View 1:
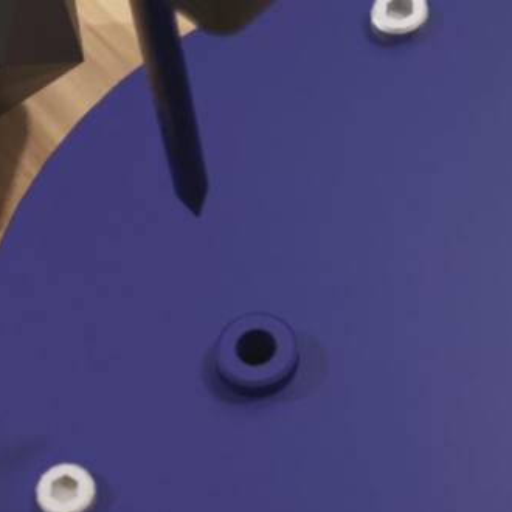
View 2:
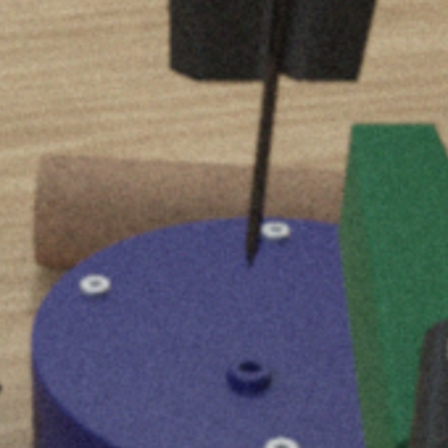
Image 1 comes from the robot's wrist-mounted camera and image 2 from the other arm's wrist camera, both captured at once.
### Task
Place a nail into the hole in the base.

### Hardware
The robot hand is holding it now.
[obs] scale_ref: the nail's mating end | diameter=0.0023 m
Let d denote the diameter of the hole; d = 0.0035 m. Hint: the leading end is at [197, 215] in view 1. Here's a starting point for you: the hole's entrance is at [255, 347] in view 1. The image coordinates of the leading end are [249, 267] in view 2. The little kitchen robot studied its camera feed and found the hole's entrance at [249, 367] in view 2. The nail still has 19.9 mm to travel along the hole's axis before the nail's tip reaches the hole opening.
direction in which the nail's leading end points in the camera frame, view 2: [-0.06, 0.84, 0.54]
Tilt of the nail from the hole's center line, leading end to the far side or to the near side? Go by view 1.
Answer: far side
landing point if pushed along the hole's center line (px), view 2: [243, 376]
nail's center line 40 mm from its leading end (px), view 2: [278, 21]
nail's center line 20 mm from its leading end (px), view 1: [154, 16]
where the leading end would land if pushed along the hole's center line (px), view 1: [222, 350]
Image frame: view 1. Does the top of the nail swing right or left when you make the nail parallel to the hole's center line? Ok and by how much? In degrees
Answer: right, 1°
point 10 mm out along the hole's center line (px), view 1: [248, 285]
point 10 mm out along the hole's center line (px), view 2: [252, 313]
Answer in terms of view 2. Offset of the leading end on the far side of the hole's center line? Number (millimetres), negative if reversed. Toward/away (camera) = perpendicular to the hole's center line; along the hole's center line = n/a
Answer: -2.8
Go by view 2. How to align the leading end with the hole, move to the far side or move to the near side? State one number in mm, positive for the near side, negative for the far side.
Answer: -2.8
